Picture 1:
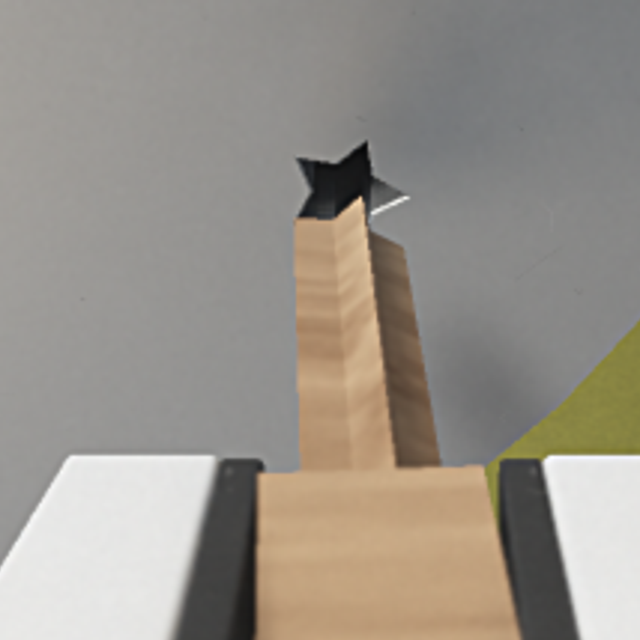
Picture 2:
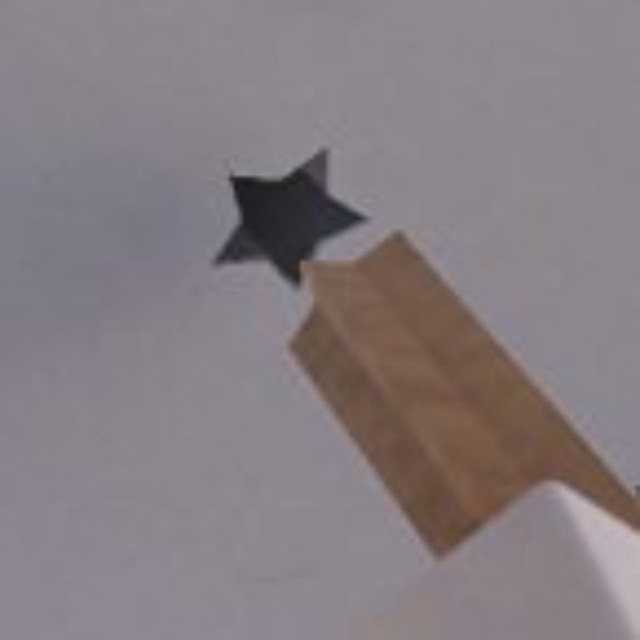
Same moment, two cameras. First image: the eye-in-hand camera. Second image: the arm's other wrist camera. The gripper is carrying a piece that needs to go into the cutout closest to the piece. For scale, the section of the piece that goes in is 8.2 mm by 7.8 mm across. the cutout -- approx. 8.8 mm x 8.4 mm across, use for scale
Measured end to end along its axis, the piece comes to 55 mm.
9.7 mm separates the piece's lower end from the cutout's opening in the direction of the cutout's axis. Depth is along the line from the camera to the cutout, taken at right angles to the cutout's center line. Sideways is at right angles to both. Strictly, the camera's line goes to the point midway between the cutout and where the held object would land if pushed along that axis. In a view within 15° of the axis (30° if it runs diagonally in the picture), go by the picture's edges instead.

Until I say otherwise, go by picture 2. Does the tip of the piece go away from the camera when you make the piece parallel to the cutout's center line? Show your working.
If it were straight, the piece would be seen about 38° from end-on
It's seen about 35° from end-on
Its back end leans 38 - 35 = 3° toward the camera, so its tip points away from the camera
=> no
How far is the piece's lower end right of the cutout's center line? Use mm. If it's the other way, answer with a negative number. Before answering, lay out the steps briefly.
Tip at (361, 301), cutout at (287, 219)
Gap along the axis ≈ 9.7 mm
Pushed straight in, it lands at (286, 219)
Its miss has a component of 0.9 px left
Scale that way ≈ 18.59 px/mm
Offset = 0.9 / 18.59 = 0.0 mm
=> 0.0
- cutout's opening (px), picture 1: (345, 194)
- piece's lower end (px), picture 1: (343, 249)
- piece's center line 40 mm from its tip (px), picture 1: (373, 579)
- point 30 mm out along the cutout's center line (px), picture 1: (335, 396)
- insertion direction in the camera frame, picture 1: [0.00, -0.44, 0.90]
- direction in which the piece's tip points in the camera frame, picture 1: [-0.05, -0.41, 0.91]
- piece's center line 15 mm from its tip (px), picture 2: (482, 454)
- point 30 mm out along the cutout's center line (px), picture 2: (563, 520)
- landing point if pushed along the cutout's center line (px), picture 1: (346, 193)
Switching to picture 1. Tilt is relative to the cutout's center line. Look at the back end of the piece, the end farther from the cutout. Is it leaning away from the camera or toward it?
Toward it
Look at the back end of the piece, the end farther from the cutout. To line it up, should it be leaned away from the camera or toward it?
Away
